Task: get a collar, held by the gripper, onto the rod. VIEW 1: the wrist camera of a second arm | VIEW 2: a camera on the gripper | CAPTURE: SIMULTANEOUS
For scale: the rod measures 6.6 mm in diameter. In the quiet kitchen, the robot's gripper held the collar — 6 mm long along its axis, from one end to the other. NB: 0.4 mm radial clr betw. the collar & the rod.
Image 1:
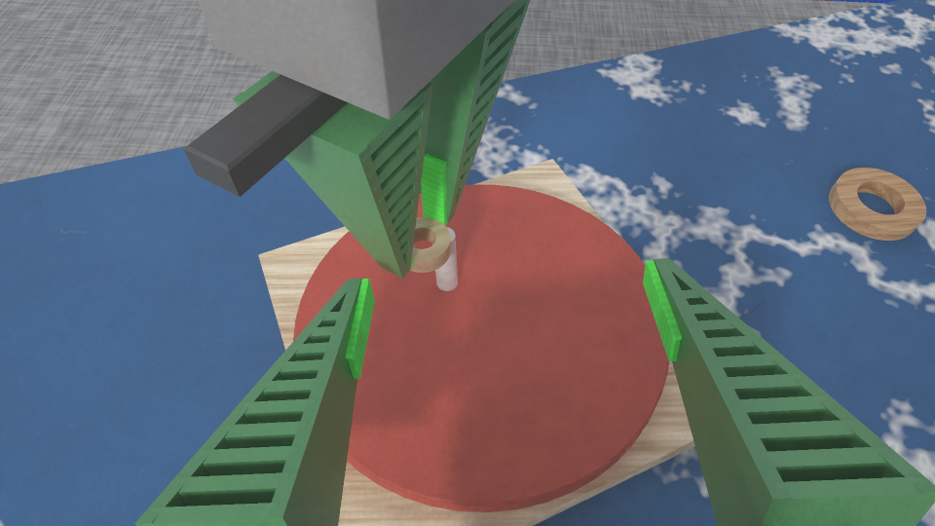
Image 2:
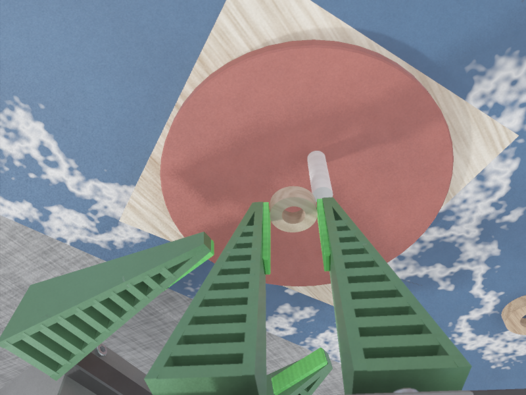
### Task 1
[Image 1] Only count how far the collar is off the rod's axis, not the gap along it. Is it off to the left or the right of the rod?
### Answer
left
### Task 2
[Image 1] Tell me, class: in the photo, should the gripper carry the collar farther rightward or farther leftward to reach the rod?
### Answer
It should carry it farther rightward.
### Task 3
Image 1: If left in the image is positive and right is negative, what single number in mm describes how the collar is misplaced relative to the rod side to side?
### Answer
+6.0 mm
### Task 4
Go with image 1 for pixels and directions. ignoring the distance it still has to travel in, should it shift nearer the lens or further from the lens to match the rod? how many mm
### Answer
further from the lens, 7.8 mm
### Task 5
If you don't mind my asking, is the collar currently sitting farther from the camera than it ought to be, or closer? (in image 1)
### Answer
closer
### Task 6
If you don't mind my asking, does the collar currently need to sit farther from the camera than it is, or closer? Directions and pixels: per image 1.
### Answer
farther
